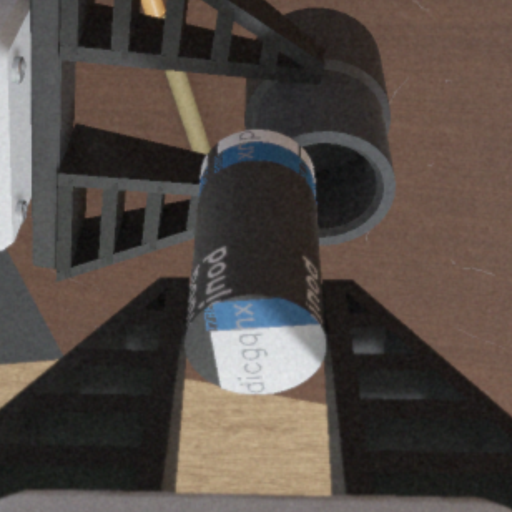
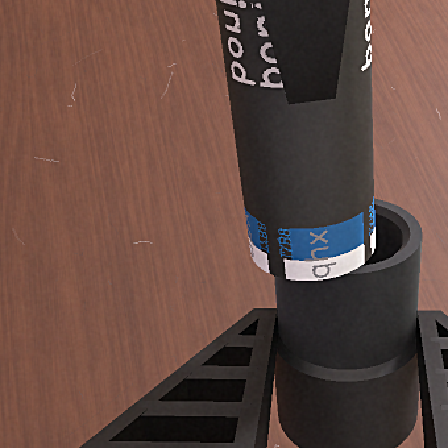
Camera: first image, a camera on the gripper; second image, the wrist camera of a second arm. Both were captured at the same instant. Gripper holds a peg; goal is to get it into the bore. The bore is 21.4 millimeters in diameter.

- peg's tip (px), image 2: [312, 244]
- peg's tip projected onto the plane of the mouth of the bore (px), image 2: [313, 272]
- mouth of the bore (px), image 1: [322, 191]
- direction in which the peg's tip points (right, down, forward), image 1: [0.02, -0.63, 0.78]
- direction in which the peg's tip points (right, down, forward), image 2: [0.05, 0.82, 0.57]
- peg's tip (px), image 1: [257, 177]
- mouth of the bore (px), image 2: [346, 231]
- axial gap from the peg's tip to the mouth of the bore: 5.7 mm
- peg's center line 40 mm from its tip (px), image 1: [255, 331]
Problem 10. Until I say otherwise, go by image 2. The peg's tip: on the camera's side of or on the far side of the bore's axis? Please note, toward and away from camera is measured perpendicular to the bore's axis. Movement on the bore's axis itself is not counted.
camera's side
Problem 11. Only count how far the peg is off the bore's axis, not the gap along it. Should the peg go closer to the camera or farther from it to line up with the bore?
Farther
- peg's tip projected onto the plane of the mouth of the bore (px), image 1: [257, 159]
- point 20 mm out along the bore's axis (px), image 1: [327, 261]
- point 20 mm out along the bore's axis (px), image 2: [346, 132]
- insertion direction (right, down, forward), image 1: [0.02, -0.66, 0.75]
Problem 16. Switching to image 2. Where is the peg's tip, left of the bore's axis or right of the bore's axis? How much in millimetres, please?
left, 6.1 mm
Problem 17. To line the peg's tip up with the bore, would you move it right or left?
right
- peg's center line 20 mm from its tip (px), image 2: [304, 134]
